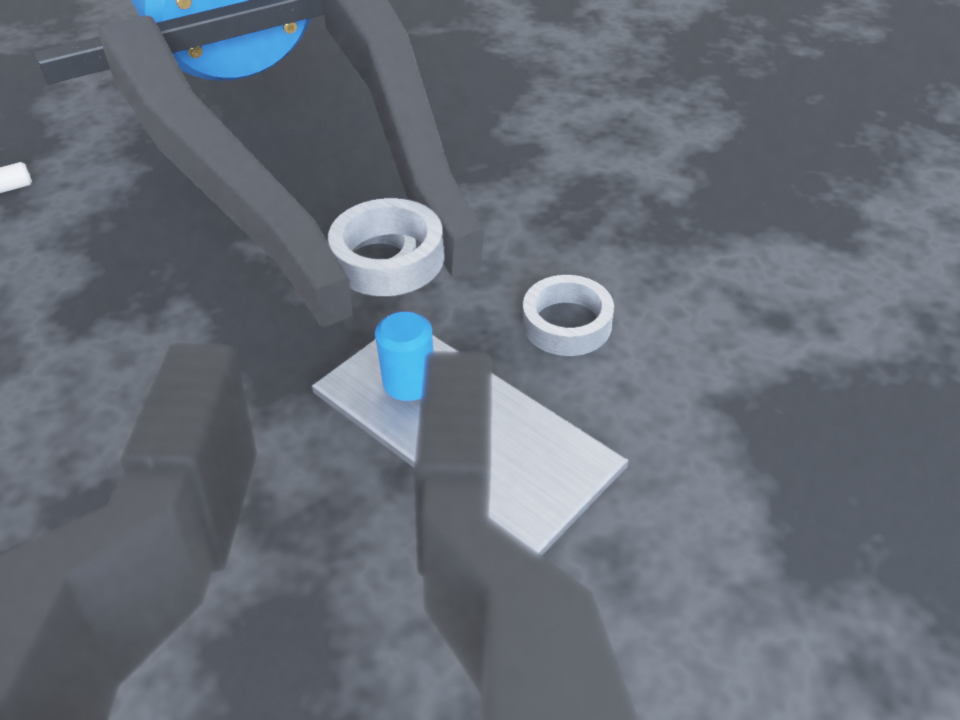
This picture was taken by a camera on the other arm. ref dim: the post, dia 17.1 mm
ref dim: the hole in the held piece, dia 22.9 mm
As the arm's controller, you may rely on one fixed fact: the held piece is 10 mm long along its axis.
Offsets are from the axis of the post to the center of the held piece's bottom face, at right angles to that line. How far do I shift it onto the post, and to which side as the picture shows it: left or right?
1.6 mm to the right
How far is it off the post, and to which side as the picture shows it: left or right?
1.6 mm to the left
